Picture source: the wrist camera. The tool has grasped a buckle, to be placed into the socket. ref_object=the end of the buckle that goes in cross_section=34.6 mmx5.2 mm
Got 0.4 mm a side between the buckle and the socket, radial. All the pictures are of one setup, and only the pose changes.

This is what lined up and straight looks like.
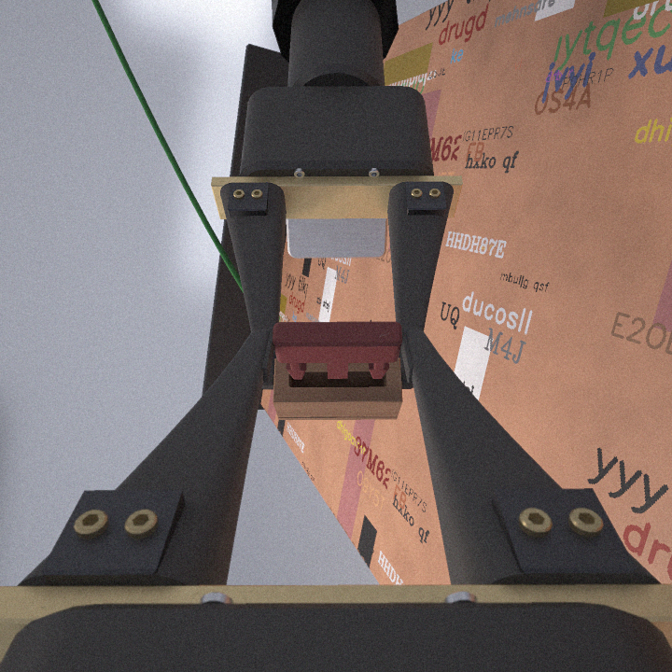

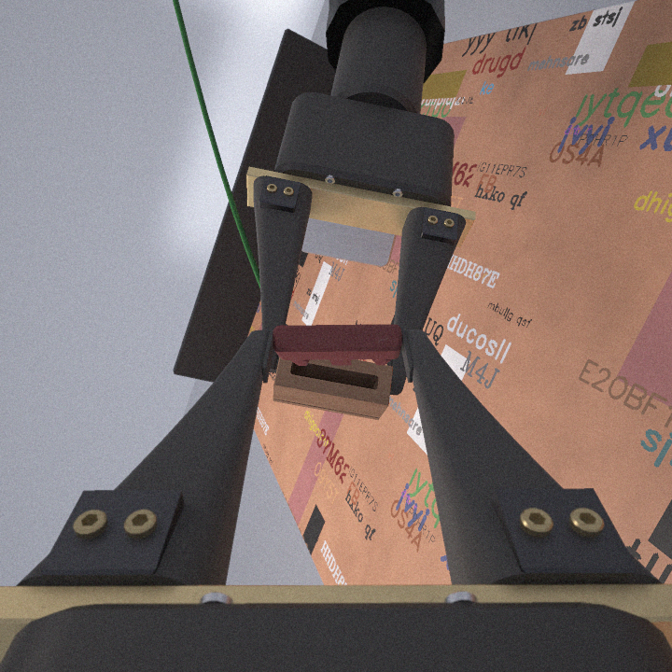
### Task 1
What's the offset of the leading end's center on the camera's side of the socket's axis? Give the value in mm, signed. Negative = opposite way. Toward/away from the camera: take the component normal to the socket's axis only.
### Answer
3.3
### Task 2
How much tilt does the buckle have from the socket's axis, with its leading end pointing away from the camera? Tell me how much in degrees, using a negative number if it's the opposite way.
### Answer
13.0
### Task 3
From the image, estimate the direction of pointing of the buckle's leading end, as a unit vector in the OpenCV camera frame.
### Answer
[0.06, 0.23, 0.97]

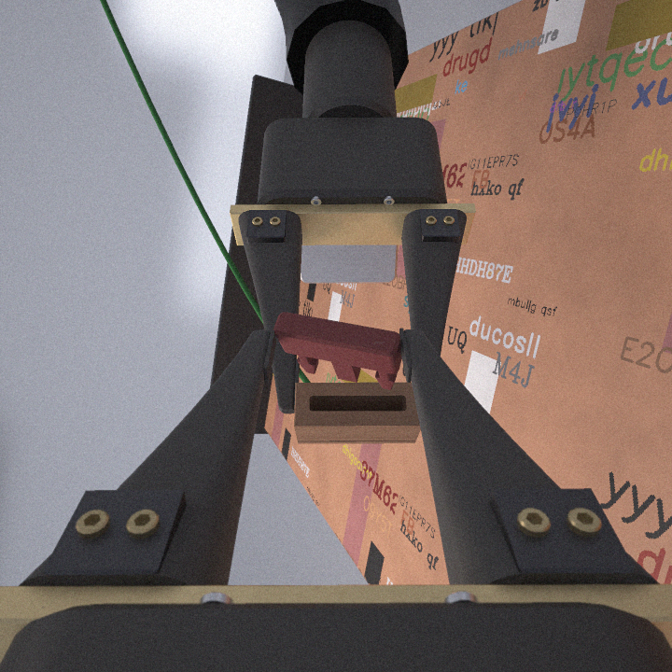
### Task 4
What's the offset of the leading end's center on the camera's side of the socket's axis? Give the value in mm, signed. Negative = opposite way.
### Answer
-5.3
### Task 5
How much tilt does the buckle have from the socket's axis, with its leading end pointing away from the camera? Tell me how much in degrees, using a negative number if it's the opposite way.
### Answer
0.8
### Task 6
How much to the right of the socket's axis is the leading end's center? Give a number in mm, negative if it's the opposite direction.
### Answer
-3.5
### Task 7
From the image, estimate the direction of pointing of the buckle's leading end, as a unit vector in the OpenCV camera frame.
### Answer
[0.16, 0.45, 0.88]
